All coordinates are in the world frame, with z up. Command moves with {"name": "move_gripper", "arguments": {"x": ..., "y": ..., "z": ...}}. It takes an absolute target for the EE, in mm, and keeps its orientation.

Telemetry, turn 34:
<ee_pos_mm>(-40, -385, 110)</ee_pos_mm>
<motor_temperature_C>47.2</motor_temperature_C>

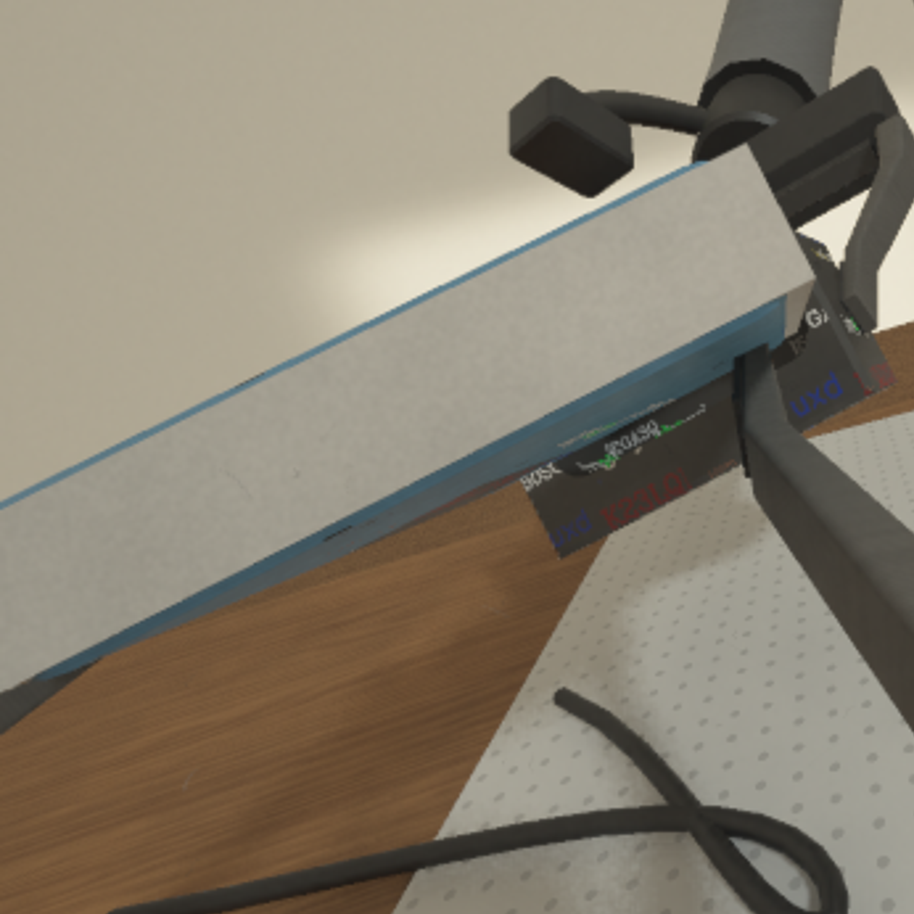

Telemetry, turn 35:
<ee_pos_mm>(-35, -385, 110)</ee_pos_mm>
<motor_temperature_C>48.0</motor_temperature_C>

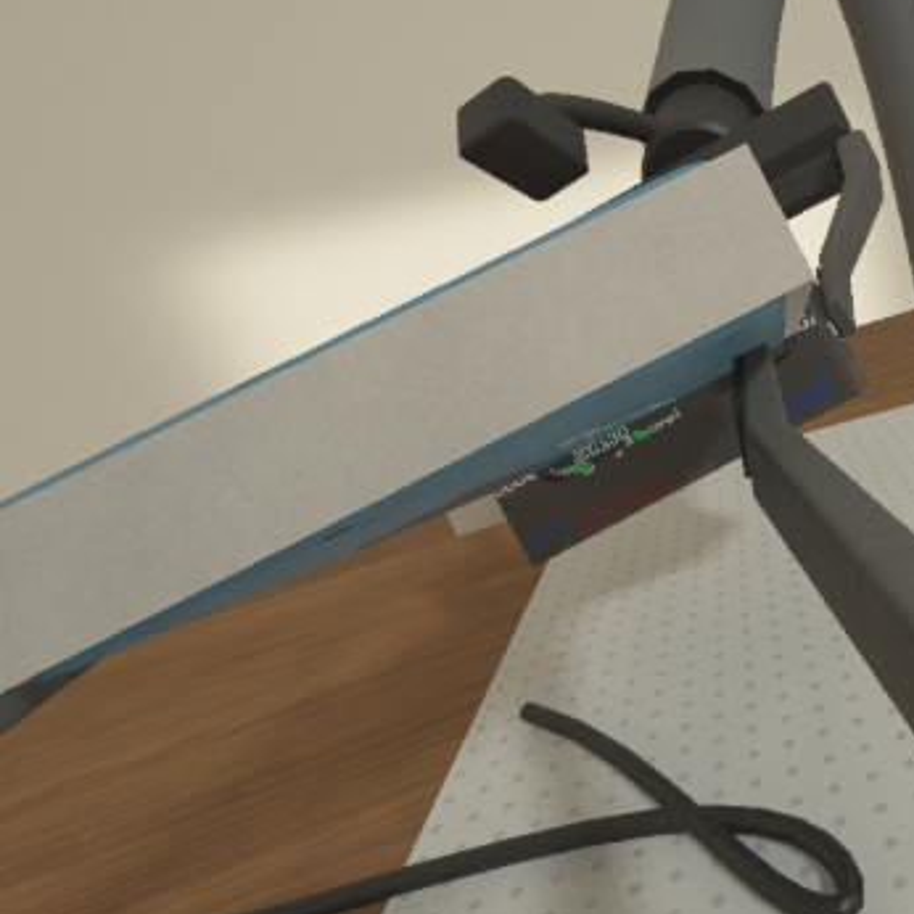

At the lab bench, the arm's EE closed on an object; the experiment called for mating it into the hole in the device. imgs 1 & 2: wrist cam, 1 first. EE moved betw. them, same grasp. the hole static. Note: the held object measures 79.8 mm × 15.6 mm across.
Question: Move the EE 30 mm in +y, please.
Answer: {"name": "move_gripper", "arguments": {"x": -35, "y": -355, "z": 110}}
